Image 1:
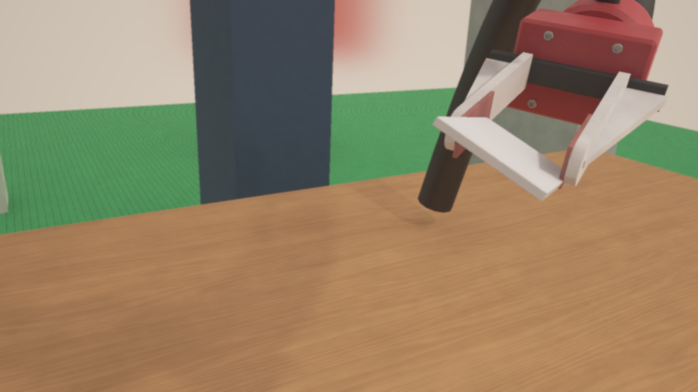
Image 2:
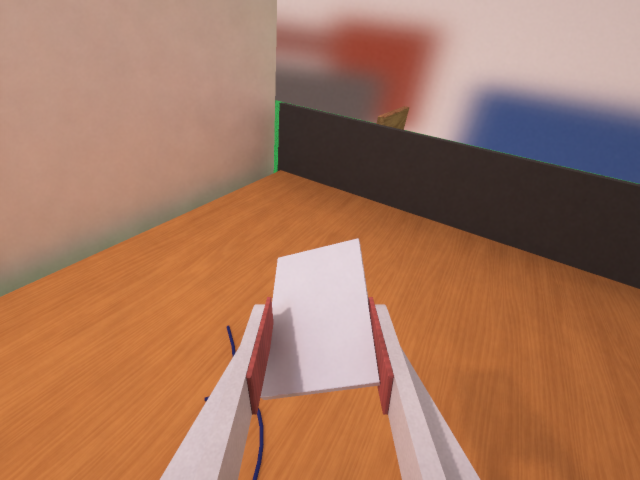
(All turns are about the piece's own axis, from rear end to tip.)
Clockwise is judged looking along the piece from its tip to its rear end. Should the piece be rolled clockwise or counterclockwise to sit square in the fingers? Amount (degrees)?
19° counterclockwise
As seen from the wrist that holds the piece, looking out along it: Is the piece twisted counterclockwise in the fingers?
Yes
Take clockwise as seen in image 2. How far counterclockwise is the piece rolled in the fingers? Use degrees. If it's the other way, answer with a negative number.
19
